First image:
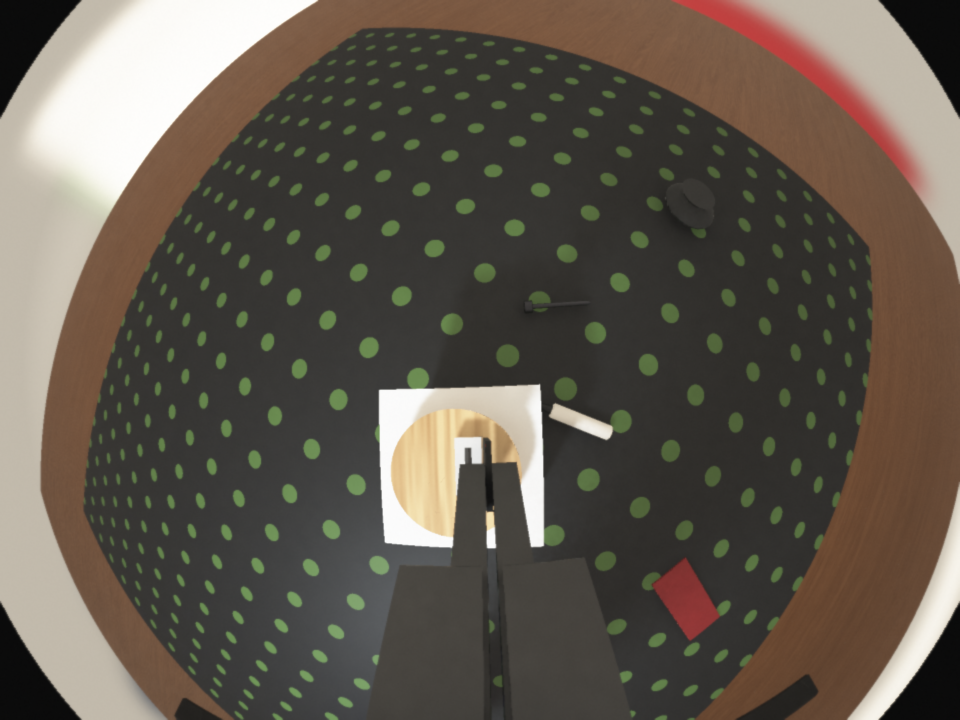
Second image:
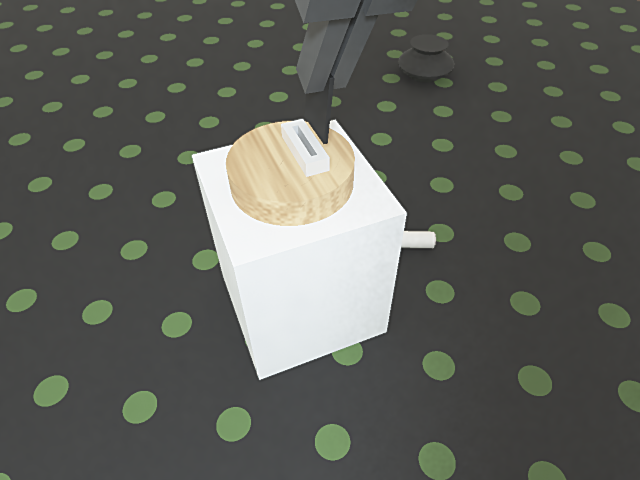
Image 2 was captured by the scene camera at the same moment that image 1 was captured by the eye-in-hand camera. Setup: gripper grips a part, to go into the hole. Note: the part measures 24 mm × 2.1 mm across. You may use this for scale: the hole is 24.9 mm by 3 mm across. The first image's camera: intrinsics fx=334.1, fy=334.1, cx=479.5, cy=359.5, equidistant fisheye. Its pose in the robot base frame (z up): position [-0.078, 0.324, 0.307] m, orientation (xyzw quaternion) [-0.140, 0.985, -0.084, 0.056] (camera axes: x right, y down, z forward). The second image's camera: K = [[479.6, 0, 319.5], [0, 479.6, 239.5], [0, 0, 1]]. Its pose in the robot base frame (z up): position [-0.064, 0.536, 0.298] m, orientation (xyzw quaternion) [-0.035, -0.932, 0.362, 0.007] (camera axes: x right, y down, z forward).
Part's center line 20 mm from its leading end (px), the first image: (487, 472)
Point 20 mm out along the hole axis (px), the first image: (462, 485)

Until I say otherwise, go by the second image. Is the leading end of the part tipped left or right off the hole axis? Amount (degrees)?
5° left

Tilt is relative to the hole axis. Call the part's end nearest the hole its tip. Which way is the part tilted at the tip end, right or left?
Left
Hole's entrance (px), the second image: (304, 140)

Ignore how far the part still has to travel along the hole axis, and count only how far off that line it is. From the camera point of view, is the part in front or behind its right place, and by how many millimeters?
Behind, 6.9 mm

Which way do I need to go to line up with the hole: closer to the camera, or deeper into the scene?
Closer to the camera.
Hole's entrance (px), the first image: (468, 476)
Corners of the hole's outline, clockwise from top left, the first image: (464, 447), (471, 447), (473, 504), (466, 504)
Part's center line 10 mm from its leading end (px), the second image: (317, 111)
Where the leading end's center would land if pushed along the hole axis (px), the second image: (315, 131)
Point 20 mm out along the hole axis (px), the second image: (302, 101)
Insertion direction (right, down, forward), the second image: [0.01, 0.67, 0.74]
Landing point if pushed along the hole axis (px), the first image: (486, 465)
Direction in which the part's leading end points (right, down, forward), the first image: [-0.01, 0.20, 0.98]
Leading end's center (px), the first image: (486, 465)

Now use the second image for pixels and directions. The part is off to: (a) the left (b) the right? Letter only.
b

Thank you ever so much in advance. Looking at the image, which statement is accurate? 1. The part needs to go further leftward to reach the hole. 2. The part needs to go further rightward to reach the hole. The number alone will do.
1
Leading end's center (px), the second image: (315, 130)

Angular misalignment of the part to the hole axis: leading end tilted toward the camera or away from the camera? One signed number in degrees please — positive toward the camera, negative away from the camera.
3
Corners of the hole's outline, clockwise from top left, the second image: (291, 126), (297, 125), (317, 154), (311, 156)
